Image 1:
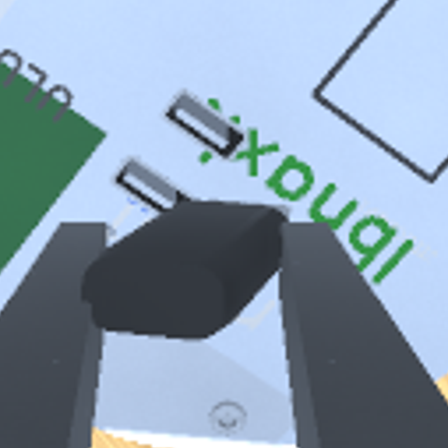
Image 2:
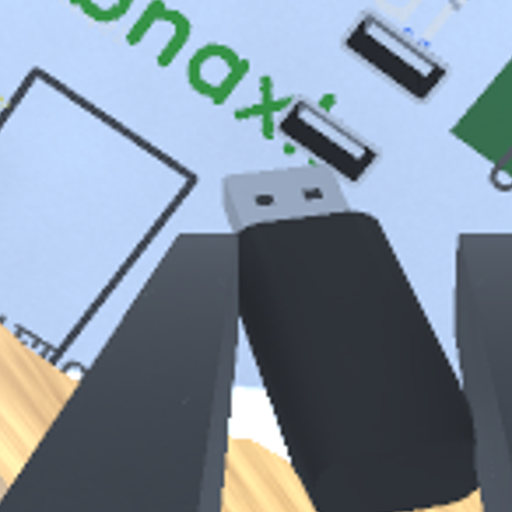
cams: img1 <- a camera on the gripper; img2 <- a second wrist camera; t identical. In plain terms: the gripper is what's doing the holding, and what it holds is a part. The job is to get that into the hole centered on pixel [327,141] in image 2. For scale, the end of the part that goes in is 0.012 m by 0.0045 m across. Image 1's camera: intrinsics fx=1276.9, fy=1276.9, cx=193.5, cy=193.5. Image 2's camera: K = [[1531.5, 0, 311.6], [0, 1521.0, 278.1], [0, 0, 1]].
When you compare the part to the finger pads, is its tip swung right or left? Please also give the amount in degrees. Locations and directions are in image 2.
left, 14.9°

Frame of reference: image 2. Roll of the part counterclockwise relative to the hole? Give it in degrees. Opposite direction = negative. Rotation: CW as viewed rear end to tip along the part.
+36.9

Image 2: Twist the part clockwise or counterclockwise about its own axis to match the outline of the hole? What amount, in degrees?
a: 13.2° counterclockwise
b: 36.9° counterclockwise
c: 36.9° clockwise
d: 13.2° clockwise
c

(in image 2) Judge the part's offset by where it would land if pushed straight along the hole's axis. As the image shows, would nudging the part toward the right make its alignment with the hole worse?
No

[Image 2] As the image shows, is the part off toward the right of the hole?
No

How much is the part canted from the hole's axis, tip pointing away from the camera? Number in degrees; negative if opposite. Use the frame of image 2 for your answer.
-12.9

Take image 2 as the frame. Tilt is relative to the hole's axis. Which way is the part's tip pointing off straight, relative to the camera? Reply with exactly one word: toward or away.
toward

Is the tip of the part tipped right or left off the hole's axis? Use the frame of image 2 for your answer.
left

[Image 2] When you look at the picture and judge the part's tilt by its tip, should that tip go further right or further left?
The tip should go further right.

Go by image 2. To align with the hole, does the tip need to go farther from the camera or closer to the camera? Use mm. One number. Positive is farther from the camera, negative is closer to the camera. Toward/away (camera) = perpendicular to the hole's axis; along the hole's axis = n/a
+4
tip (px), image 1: [248, 217]
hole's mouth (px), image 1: [205, 126]
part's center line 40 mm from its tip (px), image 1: [169, 283]
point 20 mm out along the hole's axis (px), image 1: [206, 174]
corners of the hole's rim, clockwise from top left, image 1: [182, 91], [245, 136], [226, 159], [164, 115]
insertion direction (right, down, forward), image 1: [0.00, -0.39, 0.92]
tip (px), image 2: [275, 184]
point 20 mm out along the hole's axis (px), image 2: [328, 200]
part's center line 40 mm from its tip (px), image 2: [379, 429]
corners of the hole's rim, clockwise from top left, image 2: [300, 98], [378, 154], [354, 182], [276, 128]
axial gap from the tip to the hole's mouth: 26 mm
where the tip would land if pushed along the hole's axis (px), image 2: [281, 109]
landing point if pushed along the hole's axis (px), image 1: [241, 151]

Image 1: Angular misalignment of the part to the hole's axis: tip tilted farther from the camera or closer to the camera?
farther

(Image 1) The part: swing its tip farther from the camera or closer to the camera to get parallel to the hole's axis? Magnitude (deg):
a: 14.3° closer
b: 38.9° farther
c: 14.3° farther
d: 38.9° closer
a

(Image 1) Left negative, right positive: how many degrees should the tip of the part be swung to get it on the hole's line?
-14.0°

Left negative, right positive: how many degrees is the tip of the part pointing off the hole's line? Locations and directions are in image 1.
14.0°
